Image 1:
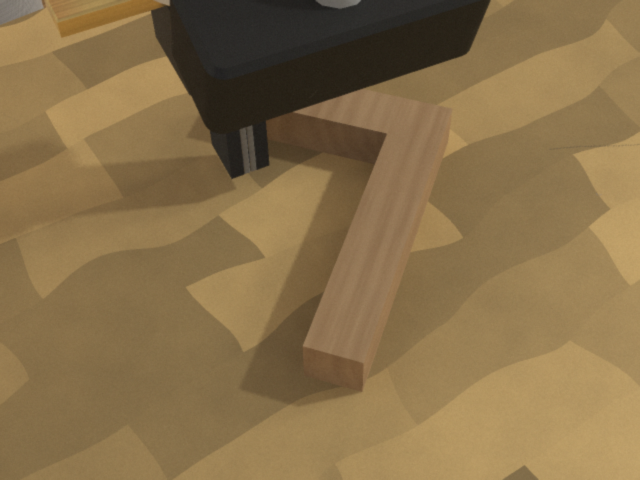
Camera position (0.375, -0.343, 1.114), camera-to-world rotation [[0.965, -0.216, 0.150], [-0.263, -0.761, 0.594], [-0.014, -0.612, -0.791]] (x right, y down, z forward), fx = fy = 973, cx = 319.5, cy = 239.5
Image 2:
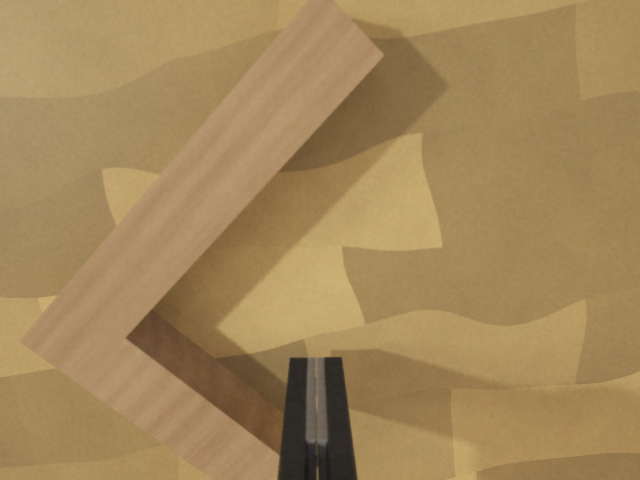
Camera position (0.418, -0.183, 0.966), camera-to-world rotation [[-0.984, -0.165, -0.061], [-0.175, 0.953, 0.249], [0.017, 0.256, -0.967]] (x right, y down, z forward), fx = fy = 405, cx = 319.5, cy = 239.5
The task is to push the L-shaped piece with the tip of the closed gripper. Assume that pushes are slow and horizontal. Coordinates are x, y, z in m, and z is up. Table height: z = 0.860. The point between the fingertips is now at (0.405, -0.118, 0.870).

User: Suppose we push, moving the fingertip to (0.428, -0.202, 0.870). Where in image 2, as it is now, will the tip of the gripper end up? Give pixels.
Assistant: (282, 34)

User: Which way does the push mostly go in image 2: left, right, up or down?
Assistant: up

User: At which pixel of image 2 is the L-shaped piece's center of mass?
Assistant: (197, 277)

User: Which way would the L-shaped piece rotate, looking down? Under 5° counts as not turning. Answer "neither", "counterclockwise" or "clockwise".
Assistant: counterclockwise

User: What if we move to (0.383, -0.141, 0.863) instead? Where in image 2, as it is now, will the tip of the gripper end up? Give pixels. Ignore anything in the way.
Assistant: (411, 308)

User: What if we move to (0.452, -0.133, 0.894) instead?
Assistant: (96, 357)

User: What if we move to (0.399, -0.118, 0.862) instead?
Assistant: (336, 371)

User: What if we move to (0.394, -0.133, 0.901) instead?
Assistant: (392, 423)
